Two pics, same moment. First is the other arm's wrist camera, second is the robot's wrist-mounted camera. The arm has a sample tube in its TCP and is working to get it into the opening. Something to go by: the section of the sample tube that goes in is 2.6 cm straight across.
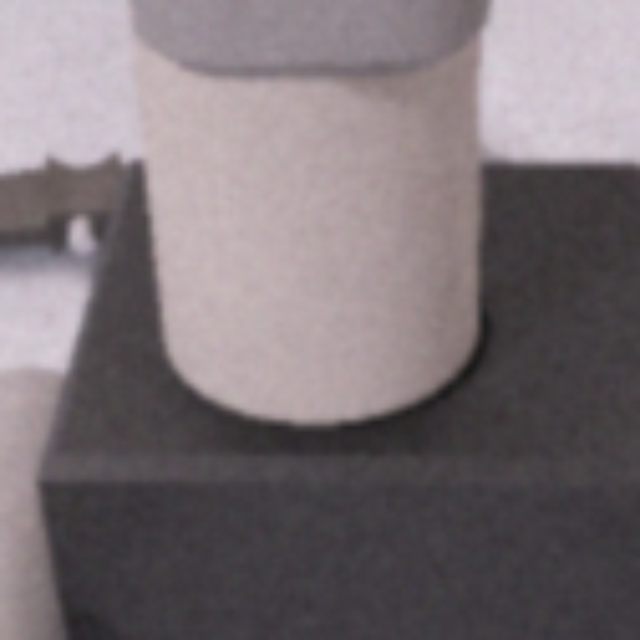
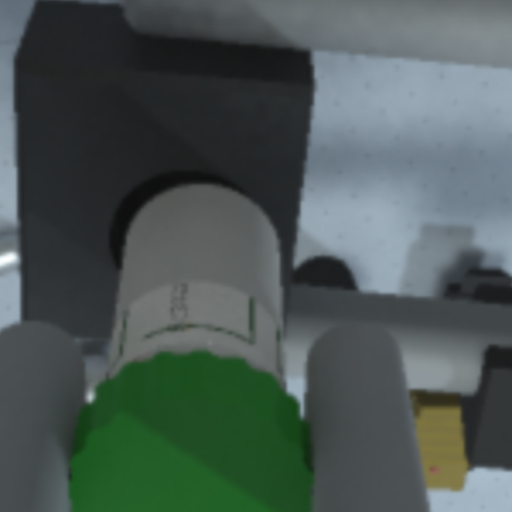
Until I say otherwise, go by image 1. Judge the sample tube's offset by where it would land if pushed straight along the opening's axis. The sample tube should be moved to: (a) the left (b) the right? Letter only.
b

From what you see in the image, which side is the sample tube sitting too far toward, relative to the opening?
The left

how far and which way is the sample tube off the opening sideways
1 mm left

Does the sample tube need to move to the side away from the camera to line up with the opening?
Yes
